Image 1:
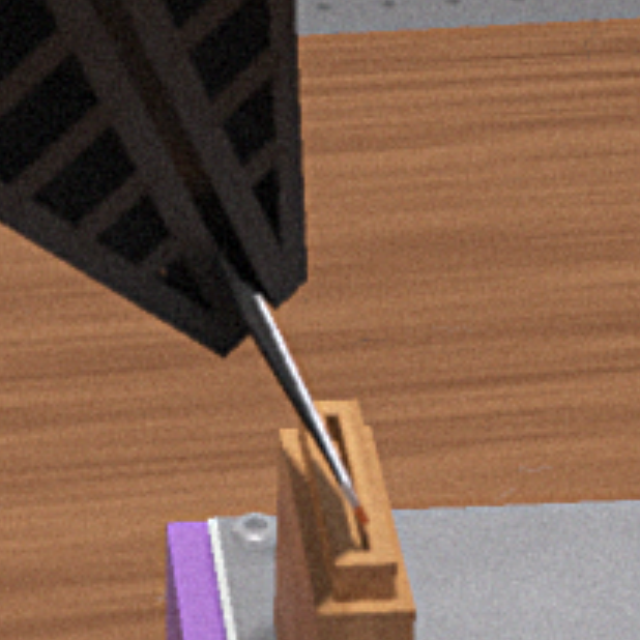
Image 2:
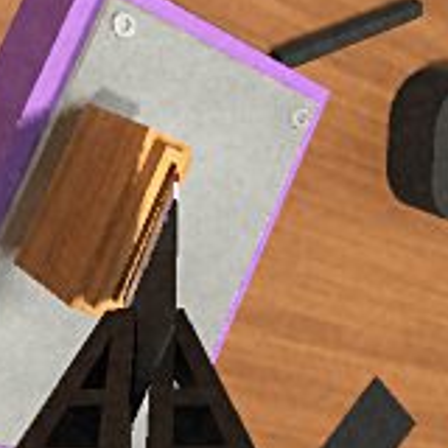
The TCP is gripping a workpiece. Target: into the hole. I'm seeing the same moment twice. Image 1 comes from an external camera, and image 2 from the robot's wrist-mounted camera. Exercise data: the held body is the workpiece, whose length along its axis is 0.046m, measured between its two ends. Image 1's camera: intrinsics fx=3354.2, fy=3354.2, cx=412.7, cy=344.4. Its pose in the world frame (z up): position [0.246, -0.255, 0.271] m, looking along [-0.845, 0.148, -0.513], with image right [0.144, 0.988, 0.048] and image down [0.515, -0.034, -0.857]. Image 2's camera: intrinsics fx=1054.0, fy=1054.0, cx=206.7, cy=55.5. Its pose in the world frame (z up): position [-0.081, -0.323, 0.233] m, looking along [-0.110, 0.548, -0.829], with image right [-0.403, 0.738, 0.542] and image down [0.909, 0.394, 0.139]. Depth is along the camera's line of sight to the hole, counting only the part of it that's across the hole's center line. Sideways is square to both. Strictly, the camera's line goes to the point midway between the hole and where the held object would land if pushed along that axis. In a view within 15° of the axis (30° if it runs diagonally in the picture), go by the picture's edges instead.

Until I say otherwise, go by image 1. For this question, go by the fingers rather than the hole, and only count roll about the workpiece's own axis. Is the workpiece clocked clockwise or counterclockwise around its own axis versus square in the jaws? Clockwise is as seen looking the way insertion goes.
Clockwise
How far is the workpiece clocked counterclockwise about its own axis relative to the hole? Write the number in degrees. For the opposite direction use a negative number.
11
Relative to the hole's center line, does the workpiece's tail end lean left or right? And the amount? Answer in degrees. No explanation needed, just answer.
Left, 17°
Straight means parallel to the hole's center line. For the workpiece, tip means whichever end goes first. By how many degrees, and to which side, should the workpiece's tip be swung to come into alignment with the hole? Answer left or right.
17 degrees, left
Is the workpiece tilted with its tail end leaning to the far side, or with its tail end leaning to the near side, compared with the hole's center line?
Near side
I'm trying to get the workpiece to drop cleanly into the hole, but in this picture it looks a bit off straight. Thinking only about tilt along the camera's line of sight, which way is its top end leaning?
Toward the camera
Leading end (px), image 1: [320, 427]
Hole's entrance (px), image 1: [346, 479]
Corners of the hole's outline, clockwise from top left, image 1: [324, 413], [338, 412], [370, 550], [356, 550]
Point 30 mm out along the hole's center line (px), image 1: [357, 247]
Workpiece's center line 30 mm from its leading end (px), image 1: [241, 294]
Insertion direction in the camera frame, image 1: [-0.05, 0.86, 0.51]
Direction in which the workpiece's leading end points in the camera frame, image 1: [0.25, 0.49, 0.84]
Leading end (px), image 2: [151, 234]
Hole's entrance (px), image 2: [145, 231]
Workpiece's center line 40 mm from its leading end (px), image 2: [142, 372]
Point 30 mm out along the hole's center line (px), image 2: [232, 281]
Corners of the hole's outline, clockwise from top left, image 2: [171, 162], [178, 165], [117, 302], [111, 299]
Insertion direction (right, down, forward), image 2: [-0.54, -0.14, 0.83]
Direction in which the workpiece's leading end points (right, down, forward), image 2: [-0.02, -0.36, 0.93]
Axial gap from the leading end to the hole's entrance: 6.7 mm
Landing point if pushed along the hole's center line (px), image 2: [133, 224]
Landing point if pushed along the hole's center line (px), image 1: [318, 478]
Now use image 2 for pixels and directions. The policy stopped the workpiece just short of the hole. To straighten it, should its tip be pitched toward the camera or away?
Its tip should be pitched toward the camera.
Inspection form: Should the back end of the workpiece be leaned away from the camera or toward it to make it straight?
The back end should be leaned 20° away from the camera.
